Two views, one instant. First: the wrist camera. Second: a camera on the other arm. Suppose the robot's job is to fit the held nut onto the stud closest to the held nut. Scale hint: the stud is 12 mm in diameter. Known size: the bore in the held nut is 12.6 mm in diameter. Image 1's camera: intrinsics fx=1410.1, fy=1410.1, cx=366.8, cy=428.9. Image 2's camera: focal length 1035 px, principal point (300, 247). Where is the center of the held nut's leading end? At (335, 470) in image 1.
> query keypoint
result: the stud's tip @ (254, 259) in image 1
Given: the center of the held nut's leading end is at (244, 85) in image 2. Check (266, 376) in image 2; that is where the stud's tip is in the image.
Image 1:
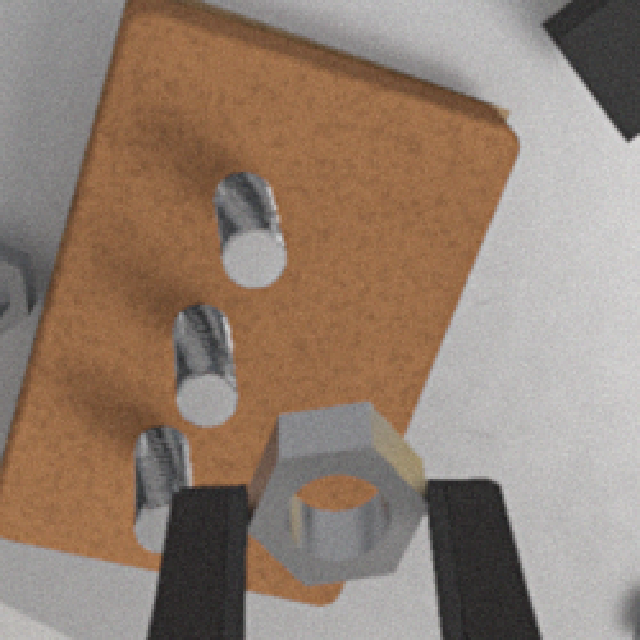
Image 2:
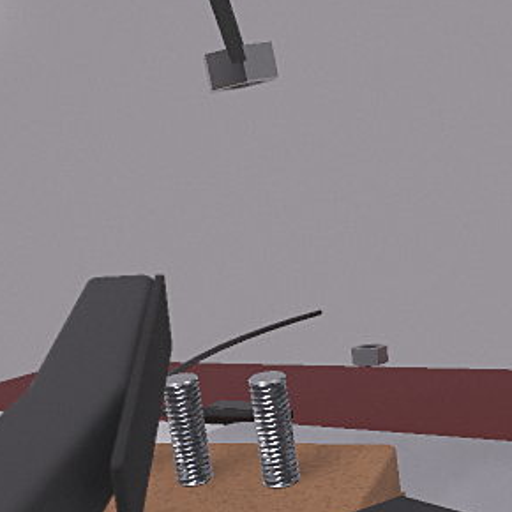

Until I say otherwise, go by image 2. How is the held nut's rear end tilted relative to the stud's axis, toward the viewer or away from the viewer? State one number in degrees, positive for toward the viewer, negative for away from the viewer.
-6

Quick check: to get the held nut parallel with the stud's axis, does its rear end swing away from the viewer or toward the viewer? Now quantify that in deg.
Toward, 6 degrees

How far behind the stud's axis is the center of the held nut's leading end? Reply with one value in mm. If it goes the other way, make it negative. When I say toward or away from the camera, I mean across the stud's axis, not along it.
-4.6

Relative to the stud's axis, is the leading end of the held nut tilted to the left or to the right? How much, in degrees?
Right, 4 degrees

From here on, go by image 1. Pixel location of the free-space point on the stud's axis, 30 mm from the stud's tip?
(267, 326)

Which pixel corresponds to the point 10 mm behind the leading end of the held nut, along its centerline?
(338, 517)

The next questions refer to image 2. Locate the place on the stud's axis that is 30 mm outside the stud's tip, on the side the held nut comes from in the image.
(253, 282)

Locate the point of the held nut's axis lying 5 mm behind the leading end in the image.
(240, 68)

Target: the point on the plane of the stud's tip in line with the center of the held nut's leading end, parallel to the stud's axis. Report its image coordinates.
(285, 378)

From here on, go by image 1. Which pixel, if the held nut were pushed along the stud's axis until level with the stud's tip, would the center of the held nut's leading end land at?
(276, 228)
